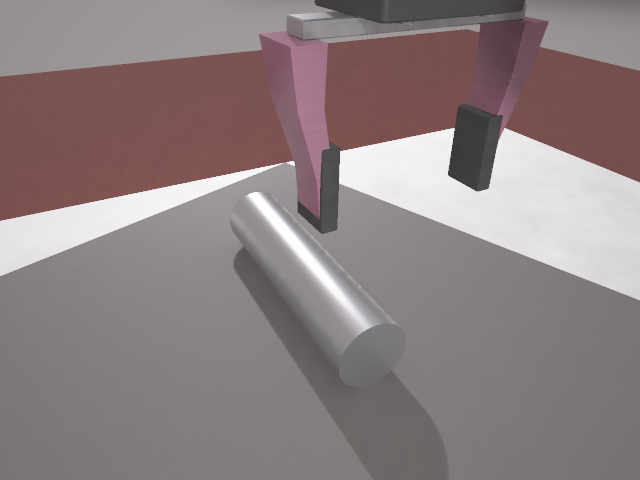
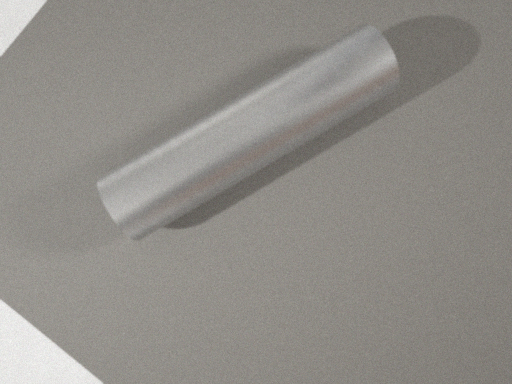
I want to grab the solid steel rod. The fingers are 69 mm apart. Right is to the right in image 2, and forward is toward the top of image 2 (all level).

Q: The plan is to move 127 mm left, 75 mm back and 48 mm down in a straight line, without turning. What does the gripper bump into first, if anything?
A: Nothing
